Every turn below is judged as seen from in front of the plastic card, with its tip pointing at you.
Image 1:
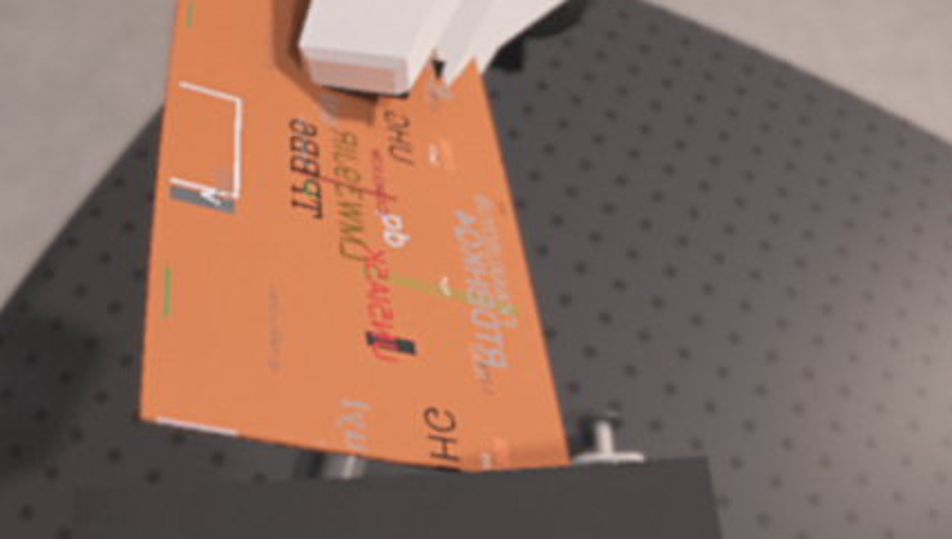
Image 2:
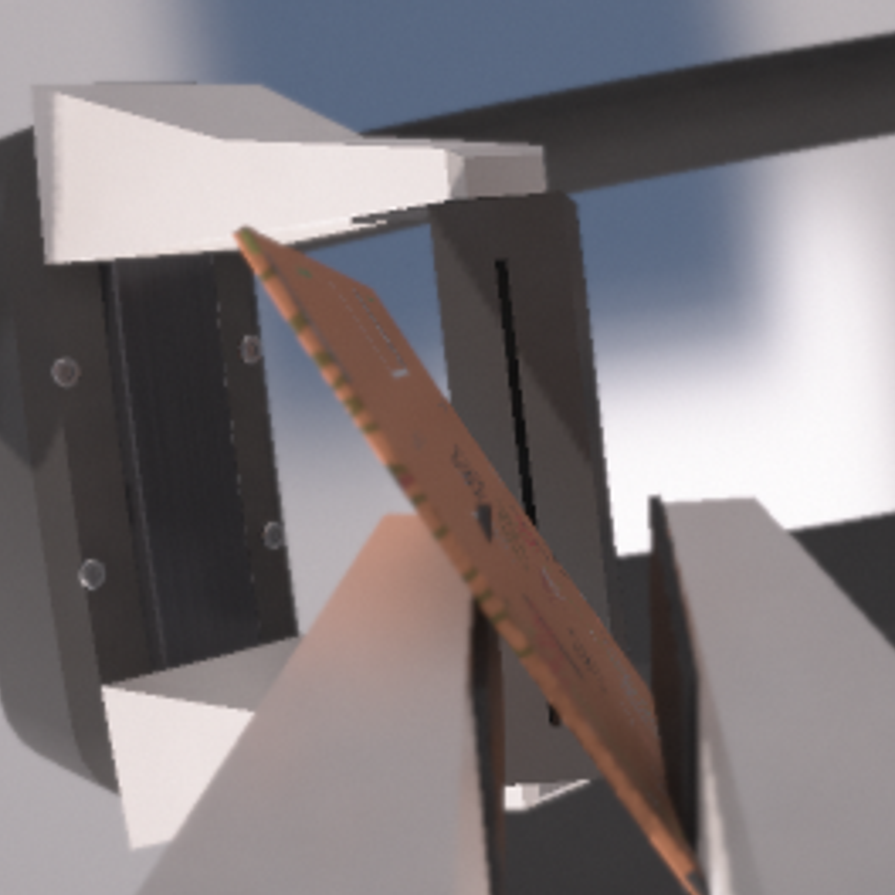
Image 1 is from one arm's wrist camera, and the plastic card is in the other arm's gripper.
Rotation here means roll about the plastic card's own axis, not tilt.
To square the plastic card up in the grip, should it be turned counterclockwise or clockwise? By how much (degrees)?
Counterclockwise, 31°
